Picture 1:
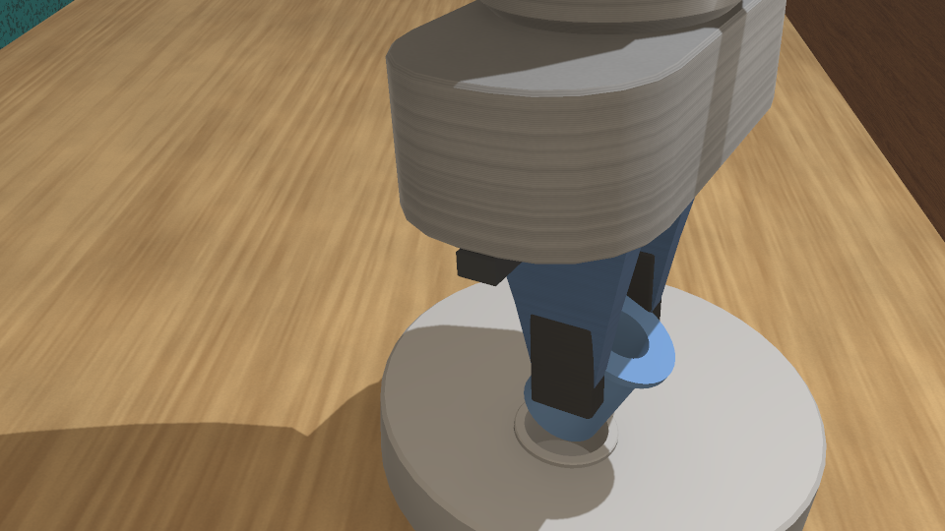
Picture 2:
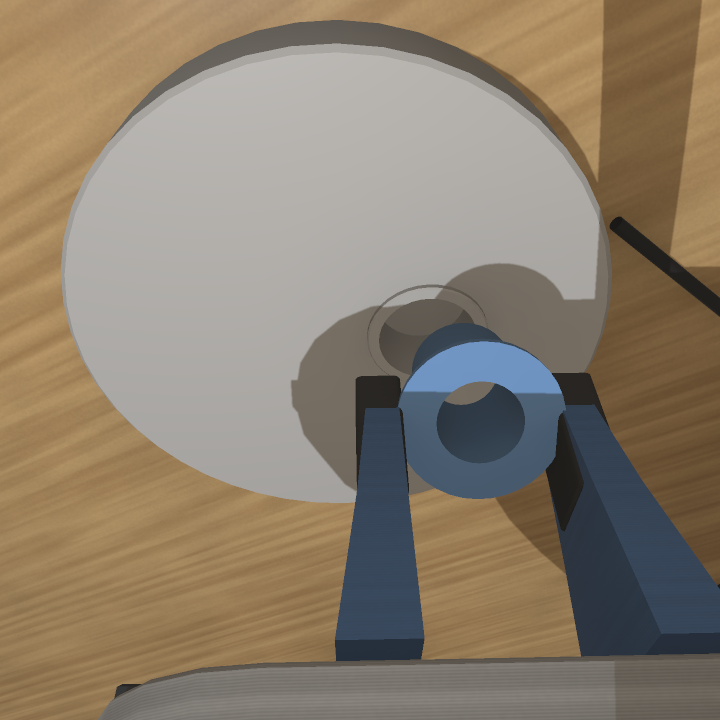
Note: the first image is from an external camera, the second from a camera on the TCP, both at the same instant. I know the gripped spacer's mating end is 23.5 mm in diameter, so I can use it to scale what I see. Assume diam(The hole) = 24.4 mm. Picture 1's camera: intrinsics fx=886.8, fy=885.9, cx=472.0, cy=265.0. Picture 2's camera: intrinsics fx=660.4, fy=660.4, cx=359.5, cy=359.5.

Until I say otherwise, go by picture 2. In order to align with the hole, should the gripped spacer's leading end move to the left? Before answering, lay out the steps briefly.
Leading end at (462, 371), hole at (427, 339)
Gap along the axis ≈ 13.2 mm
Pushed straight in, it lands at (454, 337)
Its miss has a component of 26.9 px to the right
Scale that way ≈ 4.04 px/mm
Offset = 26.9 / 4.04 = 6.7 mm
Answer: yes

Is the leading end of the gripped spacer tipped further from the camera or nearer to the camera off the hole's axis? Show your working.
Leading end at (462, 371)
30 mm back along its center line: (479, 419)
If it were straight, that would be at (482, 468)
The difference has a component of 40.6 px nearer to the camera
At about 3.54 px/mm, that's 40.6 / 3.54 = 11.5 mm
Its back end leans asin(11.5 / 30) = 23° that way, so its leading end points further from the camera
Answer: further

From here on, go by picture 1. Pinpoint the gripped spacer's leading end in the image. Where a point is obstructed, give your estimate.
(562, 405)

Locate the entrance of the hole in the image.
(566, 425)

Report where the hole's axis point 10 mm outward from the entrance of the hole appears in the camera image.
(570, 399)

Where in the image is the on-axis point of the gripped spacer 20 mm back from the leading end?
(597, 361)

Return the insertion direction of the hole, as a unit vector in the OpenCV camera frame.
[-0.05, 0.83, 0.55]

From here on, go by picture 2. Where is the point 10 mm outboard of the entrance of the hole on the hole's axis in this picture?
(431, 364)

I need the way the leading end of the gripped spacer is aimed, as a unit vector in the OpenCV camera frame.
[0.04, -0.28, 0.96]

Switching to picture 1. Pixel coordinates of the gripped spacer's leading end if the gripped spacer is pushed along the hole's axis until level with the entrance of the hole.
(557, 439)
